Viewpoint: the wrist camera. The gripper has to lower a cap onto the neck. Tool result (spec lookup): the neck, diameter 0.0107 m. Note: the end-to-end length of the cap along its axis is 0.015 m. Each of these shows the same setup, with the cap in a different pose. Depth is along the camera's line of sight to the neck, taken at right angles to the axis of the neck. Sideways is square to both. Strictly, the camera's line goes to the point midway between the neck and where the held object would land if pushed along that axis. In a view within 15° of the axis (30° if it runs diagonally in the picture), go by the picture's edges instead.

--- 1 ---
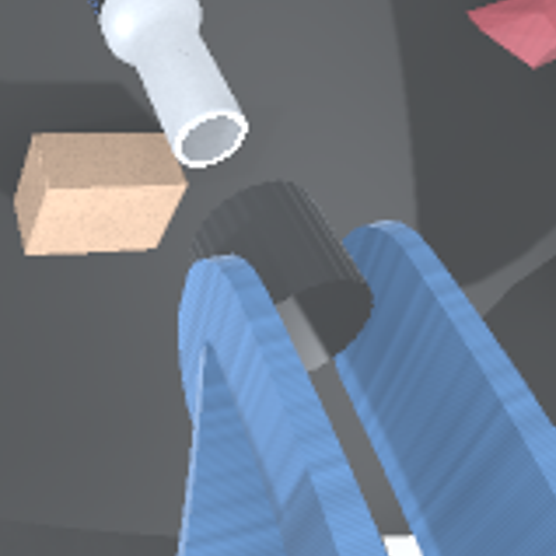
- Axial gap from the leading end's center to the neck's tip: 19.6 mm

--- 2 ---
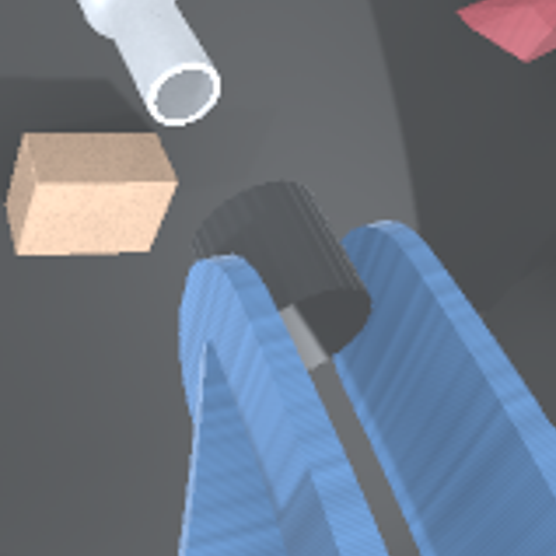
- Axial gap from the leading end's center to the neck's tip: 25.1 mm

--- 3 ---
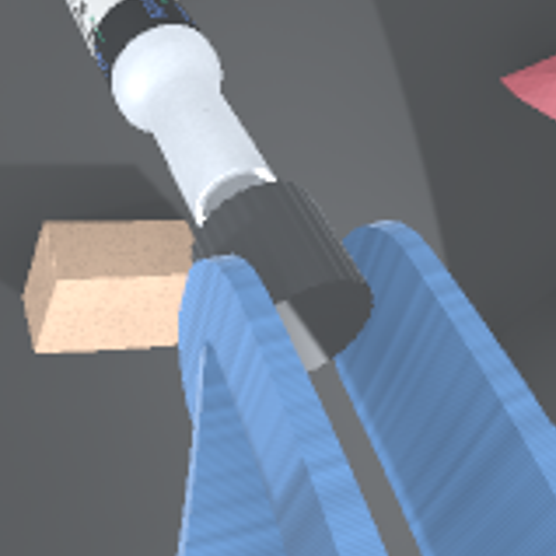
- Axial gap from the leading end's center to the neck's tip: 5.5 mm

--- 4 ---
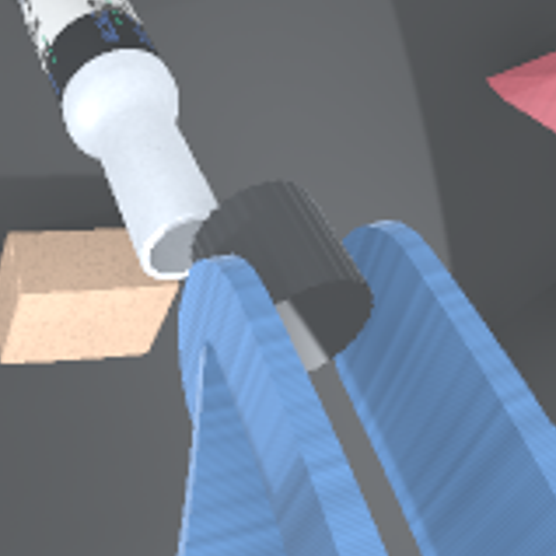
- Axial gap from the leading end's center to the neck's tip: 0.5 mm

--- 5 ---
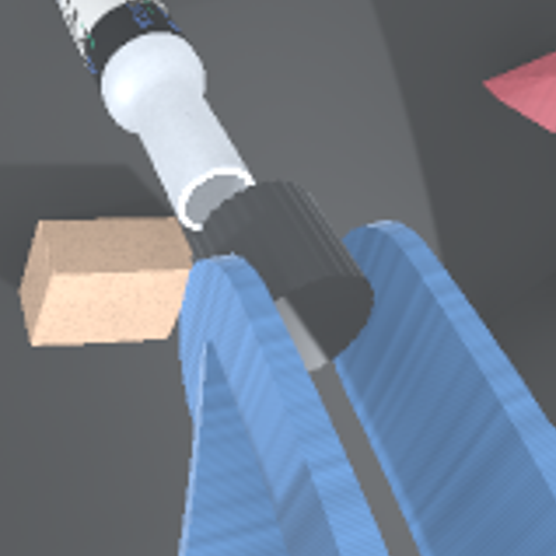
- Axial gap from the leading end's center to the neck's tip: 11.3 mm

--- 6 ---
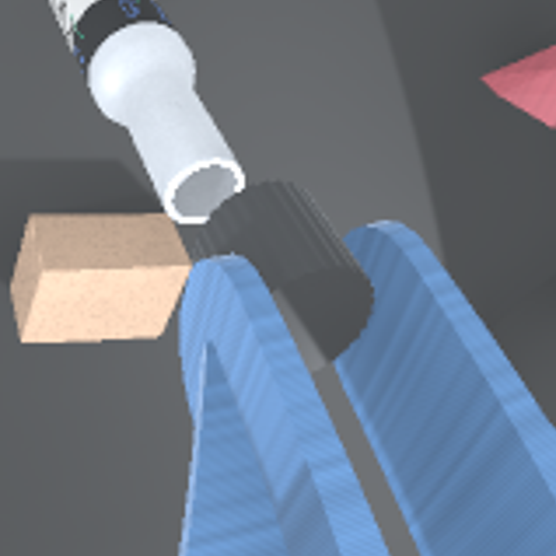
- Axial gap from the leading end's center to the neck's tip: 10.3 mm

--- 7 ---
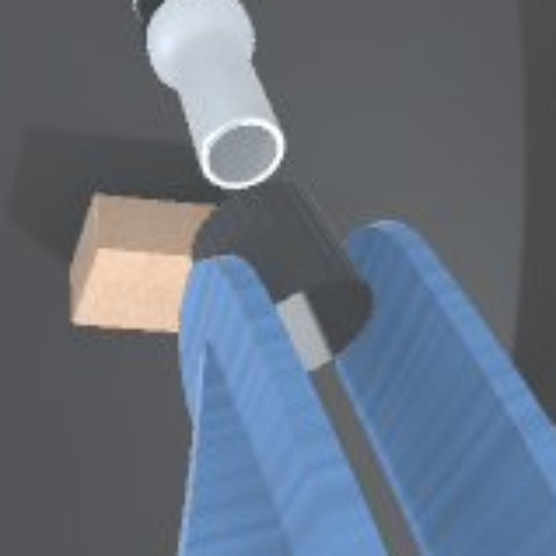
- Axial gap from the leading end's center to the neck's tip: 9.2 mm

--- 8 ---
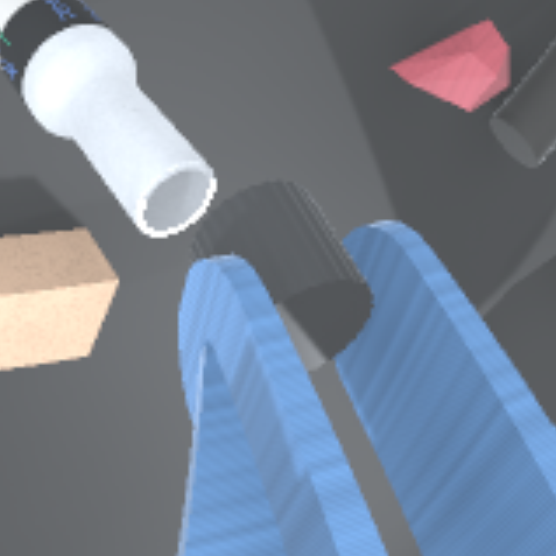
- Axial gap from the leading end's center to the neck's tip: 6.4 mm
